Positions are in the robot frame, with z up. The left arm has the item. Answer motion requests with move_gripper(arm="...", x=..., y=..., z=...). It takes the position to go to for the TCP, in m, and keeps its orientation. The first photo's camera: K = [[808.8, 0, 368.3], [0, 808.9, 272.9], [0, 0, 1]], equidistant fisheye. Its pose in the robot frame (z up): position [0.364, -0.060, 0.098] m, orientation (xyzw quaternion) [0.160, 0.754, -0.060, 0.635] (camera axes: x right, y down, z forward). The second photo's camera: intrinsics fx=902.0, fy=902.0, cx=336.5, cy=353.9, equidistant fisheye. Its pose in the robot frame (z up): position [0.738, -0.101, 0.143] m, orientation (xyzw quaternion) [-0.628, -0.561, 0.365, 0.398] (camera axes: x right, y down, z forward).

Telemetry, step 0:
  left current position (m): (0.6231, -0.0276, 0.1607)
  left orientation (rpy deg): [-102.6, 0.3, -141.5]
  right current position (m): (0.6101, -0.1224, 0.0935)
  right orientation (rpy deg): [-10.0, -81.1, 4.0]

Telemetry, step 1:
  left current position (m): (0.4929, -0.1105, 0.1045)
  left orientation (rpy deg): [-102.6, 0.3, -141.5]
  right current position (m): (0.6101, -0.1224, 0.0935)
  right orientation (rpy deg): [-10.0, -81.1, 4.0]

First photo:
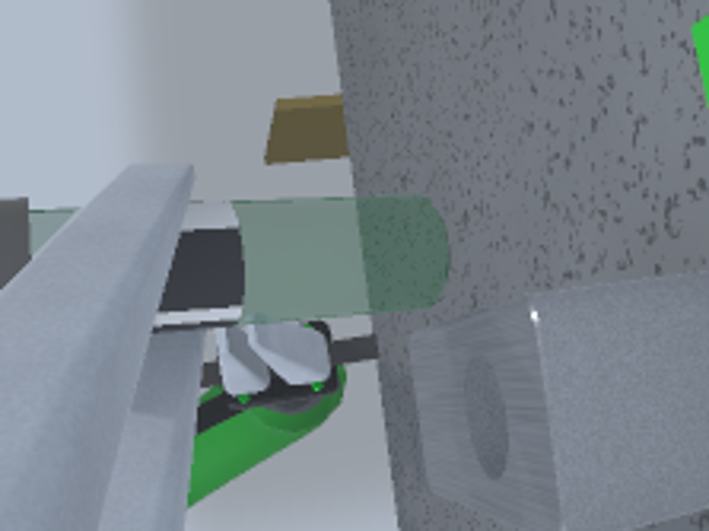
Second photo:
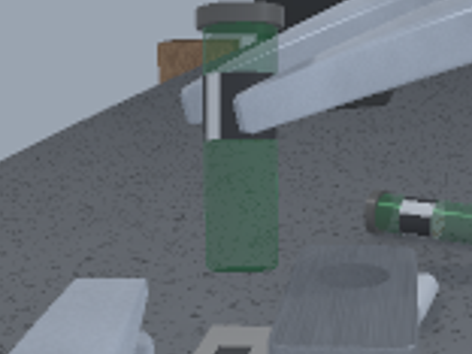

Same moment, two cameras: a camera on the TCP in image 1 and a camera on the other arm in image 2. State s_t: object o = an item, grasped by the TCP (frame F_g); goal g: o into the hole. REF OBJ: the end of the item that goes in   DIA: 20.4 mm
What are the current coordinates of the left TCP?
(0.4929, -0.1105, 0.1045)

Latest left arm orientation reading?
[-102.6, 0.3, -141.5]
